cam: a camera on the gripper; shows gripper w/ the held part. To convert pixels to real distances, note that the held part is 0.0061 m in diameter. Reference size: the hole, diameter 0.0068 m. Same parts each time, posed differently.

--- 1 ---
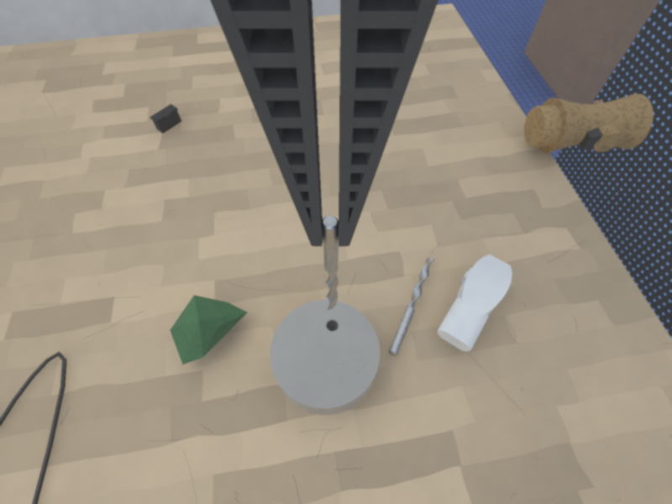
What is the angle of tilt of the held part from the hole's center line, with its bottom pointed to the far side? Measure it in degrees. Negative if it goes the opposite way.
0.0
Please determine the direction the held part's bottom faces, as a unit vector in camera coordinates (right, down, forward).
[0.00, 0.52, 0.85]

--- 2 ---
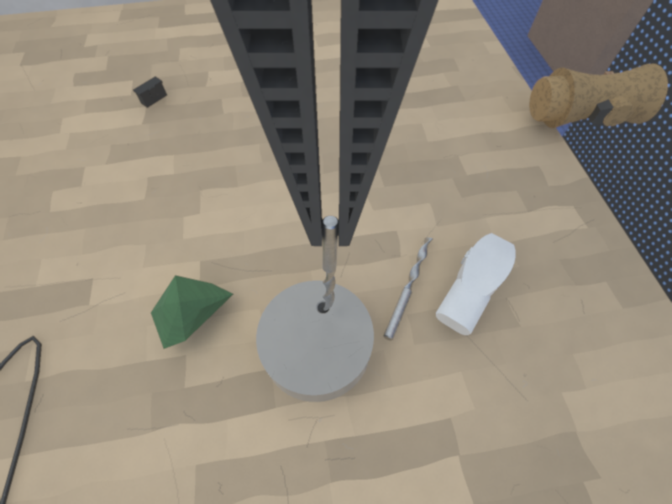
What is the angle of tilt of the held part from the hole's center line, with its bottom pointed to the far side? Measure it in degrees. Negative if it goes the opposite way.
-1.9
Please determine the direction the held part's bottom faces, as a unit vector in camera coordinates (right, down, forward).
[-0.03, 0.53, 0.85]

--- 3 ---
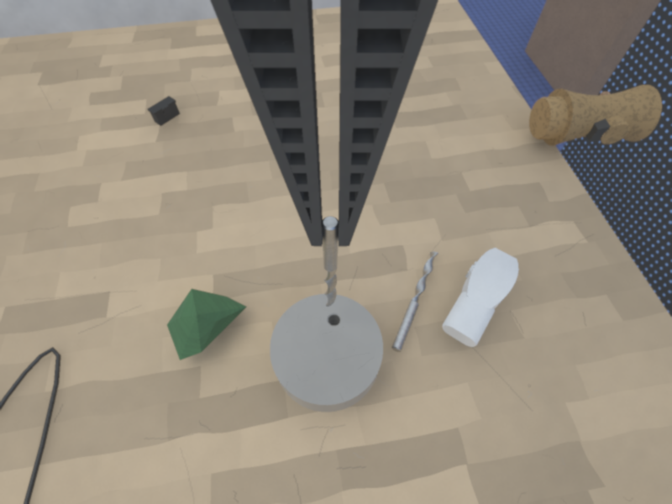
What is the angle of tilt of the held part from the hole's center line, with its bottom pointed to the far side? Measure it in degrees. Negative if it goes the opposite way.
1.5
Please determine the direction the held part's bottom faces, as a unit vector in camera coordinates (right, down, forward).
[-0.01, 0.50, 0.87]

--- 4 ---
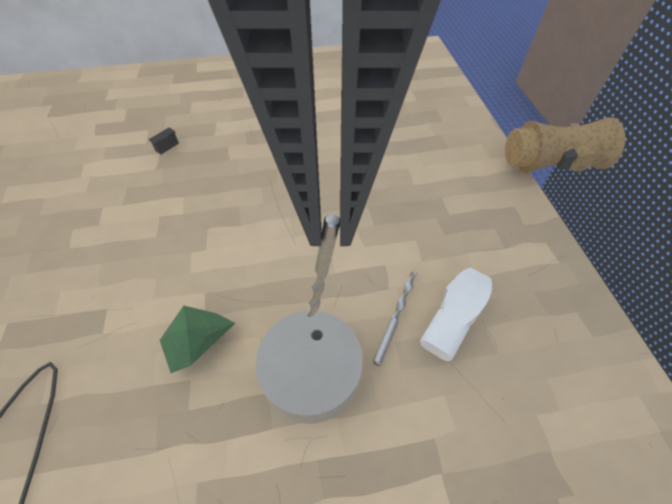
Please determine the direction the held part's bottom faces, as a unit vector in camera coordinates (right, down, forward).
[-0.15, 0.58, 0.80]

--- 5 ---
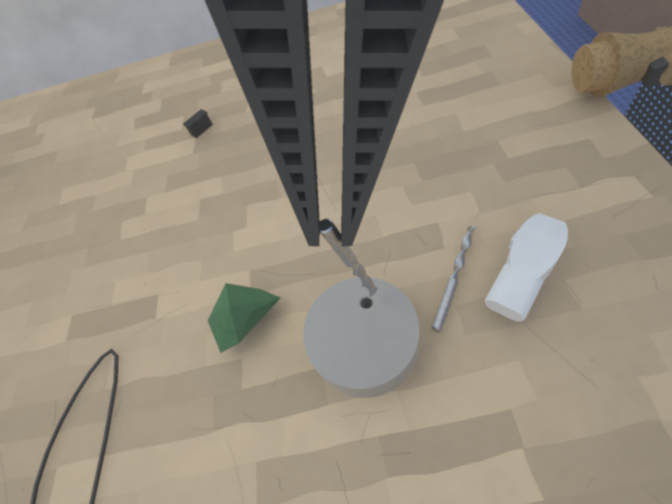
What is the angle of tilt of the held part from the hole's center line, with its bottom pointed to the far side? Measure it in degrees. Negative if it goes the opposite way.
4.9
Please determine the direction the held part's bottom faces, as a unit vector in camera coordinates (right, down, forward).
[0.32, 0.41, 0.86]

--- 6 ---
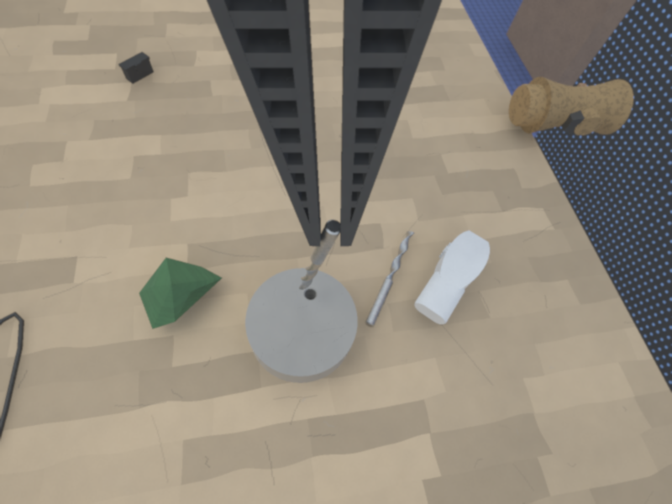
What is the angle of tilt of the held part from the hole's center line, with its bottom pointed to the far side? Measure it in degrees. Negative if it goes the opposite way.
5.6
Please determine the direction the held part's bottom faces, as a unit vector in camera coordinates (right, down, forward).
[-0.22, 0.36, 0.90]

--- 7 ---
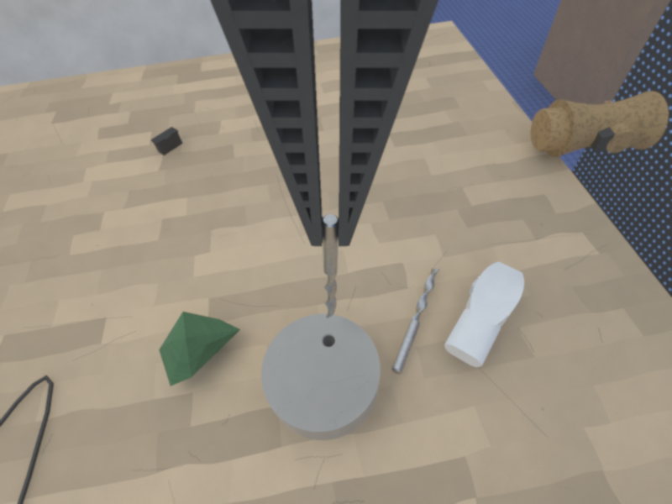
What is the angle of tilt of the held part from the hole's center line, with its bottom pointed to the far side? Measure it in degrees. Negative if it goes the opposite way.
0.7
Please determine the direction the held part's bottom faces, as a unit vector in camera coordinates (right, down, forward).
[-0.01, 0.59, 0.81]
